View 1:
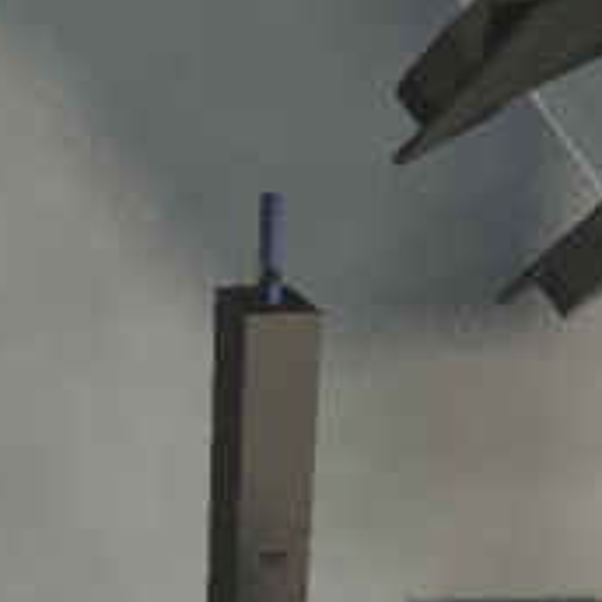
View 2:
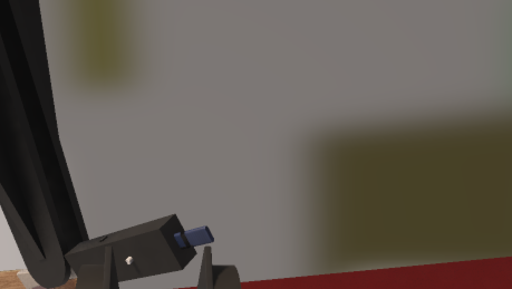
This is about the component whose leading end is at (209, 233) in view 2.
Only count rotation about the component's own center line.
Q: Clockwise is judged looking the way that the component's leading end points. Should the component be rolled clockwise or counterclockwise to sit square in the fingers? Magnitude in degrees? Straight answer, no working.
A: counterclockwise, 15°

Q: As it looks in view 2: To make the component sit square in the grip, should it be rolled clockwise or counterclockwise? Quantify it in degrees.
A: clockwise, 15°

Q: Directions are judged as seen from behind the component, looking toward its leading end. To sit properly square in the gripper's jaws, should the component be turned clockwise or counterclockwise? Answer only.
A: counterclockwise

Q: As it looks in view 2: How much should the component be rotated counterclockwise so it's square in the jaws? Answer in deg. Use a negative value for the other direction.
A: -15
